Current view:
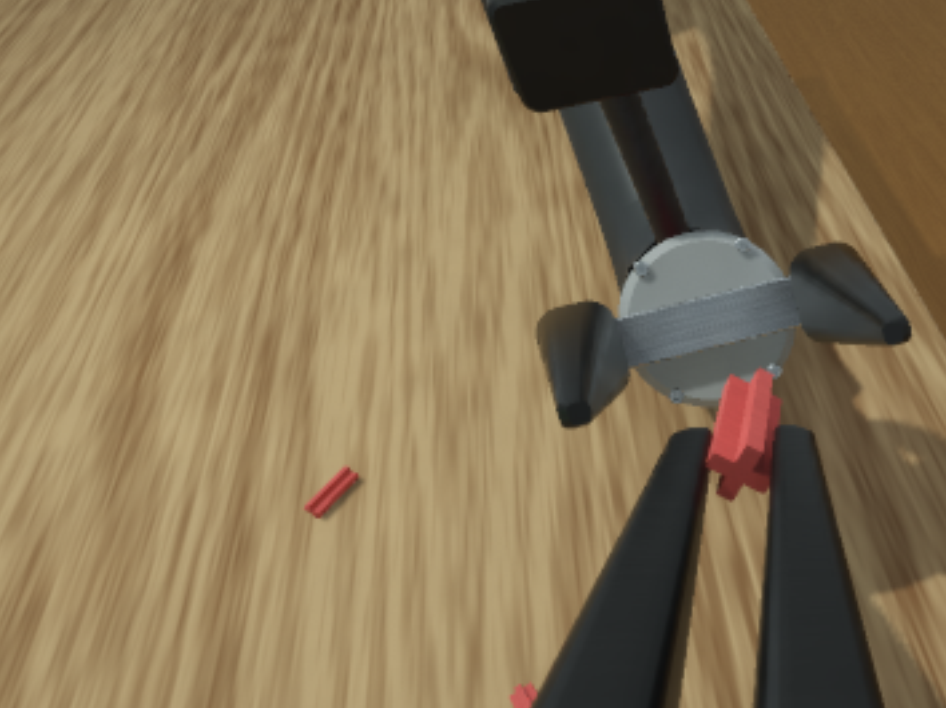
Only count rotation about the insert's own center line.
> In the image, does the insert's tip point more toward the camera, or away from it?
Away
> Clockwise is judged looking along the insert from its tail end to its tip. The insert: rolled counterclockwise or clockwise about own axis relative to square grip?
Clockwise
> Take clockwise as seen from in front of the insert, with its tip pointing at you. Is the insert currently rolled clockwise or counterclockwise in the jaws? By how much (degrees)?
31° counterclockwise
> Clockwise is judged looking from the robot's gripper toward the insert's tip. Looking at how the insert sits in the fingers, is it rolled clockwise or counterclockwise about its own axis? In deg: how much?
31° clockwise
